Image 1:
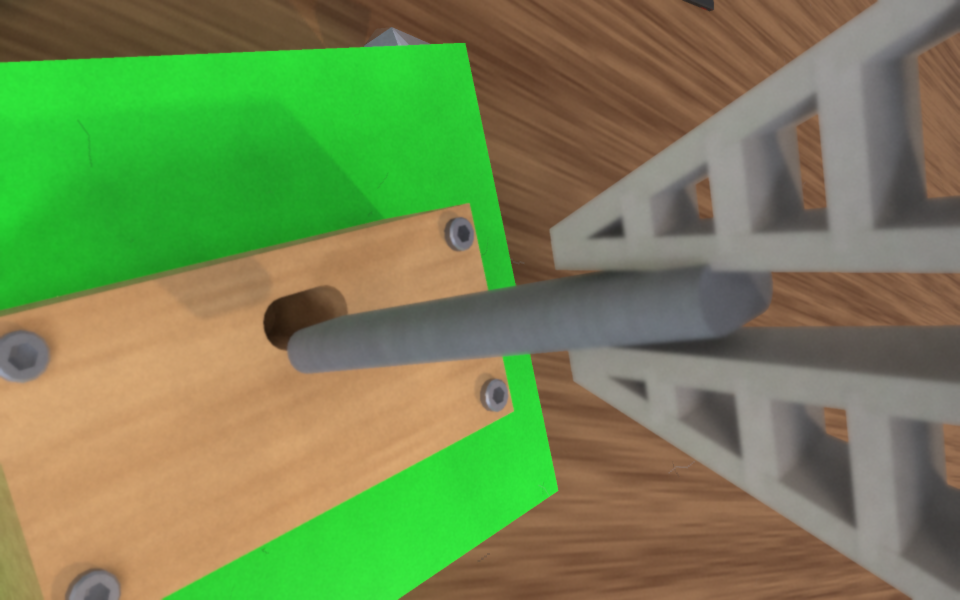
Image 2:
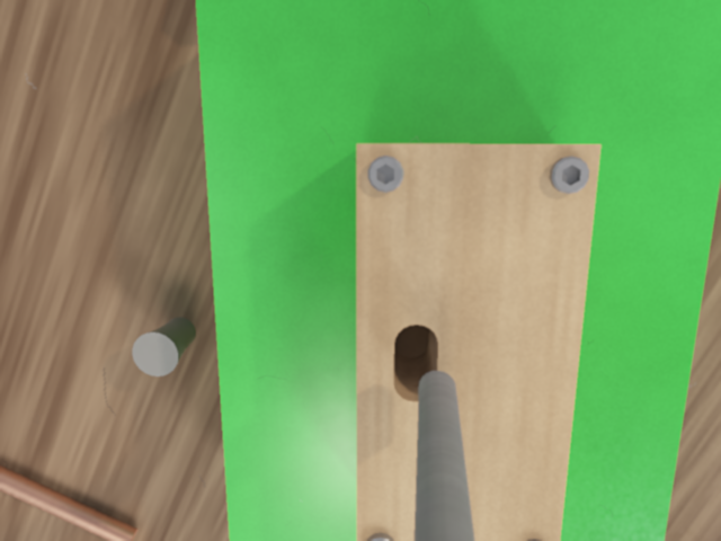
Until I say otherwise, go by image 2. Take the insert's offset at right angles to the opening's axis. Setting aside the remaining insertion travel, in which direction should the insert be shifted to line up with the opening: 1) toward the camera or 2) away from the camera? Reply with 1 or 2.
1

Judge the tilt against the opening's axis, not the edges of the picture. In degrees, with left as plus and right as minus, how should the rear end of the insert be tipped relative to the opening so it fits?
-3.8°

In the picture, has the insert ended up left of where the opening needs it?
No
